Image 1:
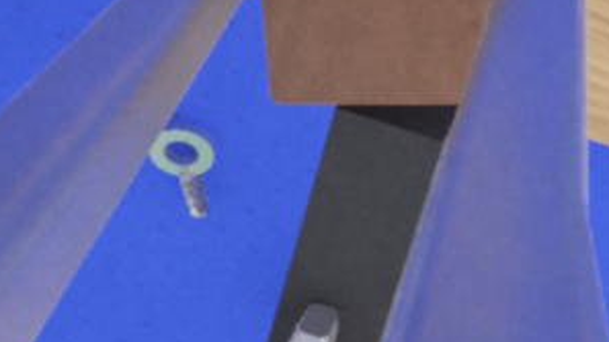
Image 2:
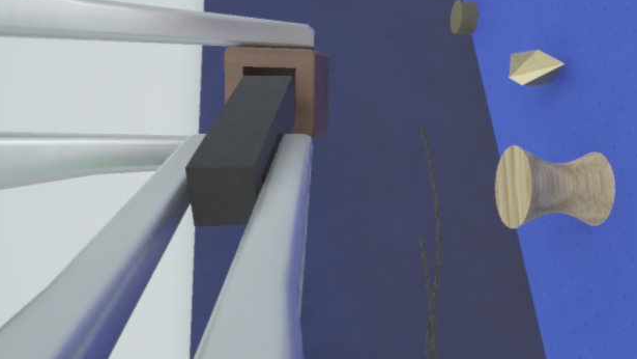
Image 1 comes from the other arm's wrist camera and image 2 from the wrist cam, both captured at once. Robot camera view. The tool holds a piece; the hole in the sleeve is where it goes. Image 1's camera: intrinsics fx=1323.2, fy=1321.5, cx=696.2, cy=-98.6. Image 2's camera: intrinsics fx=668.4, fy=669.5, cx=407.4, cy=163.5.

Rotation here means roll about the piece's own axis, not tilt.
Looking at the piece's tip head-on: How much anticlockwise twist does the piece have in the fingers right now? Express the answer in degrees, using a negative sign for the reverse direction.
0
